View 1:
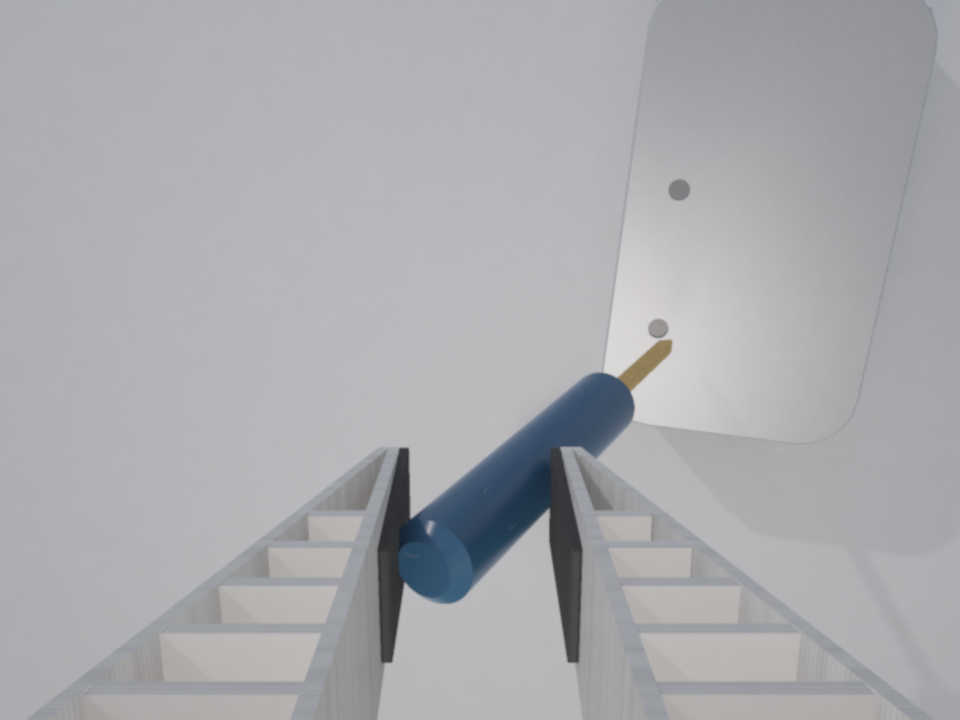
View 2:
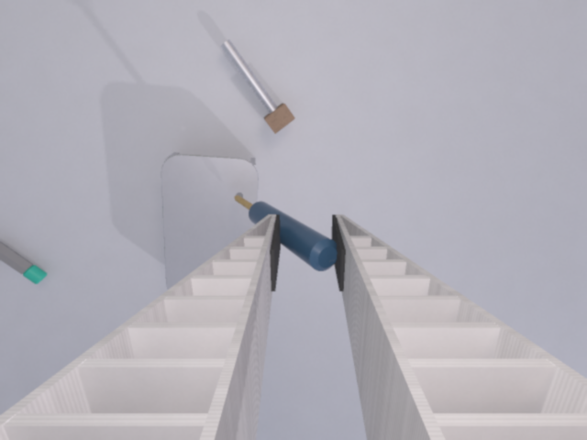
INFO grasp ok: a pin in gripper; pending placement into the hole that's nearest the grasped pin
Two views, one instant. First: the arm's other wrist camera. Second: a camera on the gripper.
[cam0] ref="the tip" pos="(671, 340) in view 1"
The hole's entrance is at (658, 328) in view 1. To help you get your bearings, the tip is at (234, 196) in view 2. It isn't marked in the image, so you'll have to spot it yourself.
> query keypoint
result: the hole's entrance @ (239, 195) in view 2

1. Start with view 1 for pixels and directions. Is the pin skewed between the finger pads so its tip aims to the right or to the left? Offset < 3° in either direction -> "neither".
Right
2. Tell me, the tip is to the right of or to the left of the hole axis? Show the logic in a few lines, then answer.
Tip at (671, 340), hole at (658, 328)
Gap along the axis ≈ 5.1 mm
Pushed straight in, it lands at (669, 334)
Its miss has a component of 10.0 px to the right
Scale that way ≈ 4.78 px/mm
Offset = 10.0 / 4.78 = 2.1 mm
So: Right
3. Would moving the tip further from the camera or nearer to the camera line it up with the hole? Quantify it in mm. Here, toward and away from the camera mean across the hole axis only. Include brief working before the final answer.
View 1: tip at (671, 340), hole at (658, 328)
View 2: tip at (234, 196), hole at (239, 195)
Let g be the gap along the axis, d the offset away from view 1's camera, and s the offset to the right in view 1
s ≈ 2.1 mm
In view 1 it looks 3.1 mm out along the axis: 0.26 g + 0.96 d - 0.02 s = 3.1
In view 2 it looks 0.7 mm out along the axis: 0.28 g - 0.86 d + 0.43 s = 0.7
Solving: g = 5.1 mm, d = 1.9 mm
So: 1.9 mm nearer
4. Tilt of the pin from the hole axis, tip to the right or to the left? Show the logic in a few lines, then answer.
Tip at (671, 340)
50 mm back along its center line: (578, 426)
If it were straight, that would be at (692, 426)
The difference has a component of 111.9 px to the left
At about 6.27 px/mm, that's 111.9 / 6.27 = 17.8 mm
Its tail end leans asin(17.8 / 50) = 21° that way, so its tip points to the right
So: Right
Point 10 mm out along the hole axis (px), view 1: (660, 341)
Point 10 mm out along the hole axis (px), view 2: (238, 200)
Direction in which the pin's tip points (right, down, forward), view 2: [-0.47, -0.26, 0.84]
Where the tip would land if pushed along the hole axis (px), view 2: (235, 194)
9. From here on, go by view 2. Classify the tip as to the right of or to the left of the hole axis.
Left
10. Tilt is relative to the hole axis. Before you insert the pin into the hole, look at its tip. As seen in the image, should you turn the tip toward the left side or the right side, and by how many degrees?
The right side, 20 degrees
